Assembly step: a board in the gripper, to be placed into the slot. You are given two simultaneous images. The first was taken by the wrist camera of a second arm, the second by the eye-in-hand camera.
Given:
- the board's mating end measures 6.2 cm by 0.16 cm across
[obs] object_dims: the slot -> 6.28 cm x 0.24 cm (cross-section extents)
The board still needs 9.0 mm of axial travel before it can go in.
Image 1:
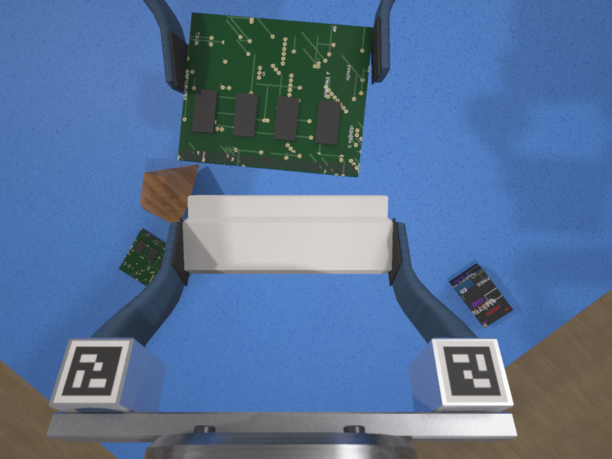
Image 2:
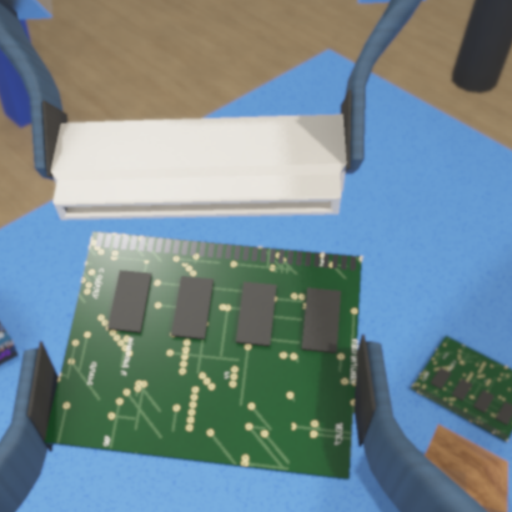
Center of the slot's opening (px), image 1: [288, 195]
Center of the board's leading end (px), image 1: [267, 168]
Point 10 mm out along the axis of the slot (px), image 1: [288, 165]
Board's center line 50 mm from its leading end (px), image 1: [281, 22]
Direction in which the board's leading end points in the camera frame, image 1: [-0.10, 0.99, 0.01]
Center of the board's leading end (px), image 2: [225, 244]
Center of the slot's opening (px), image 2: [195, 209]
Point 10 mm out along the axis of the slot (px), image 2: [193, 243]
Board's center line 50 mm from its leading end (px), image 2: [194, 457]
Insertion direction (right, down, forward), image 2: [0.04, -0.88, 0.48]
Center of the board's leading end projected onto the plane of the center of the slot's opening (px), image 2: [226, 214]
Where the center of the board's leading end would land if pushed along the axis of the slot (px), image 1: [267, 195]

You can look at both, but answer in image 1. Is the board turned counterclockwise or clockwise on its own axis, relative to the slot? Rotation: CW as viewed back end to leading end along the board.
Clockwise

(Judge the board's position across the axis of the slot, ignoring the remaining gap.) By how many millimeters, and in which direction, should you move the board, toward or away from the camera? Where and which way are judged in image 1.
3 mm toward the camera

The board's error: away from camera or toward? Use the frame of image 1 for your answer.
Away from the camera.

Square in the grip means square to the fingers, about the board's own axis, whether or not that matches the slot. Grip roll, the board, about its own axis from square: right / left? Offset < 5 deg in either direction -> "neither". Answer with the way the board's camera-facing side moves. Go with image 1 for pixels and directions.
neither

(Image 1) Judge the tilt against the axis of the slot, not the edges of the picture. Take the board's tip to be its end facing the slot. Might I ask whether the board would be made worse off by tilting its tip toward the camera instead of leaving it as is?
Yes

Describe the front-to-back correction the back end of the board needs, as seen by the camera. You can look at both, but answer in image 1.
Leaning toward the camera

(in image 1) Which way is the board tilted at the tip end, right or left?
Left

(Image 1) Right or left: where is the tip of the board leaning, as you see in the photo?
left
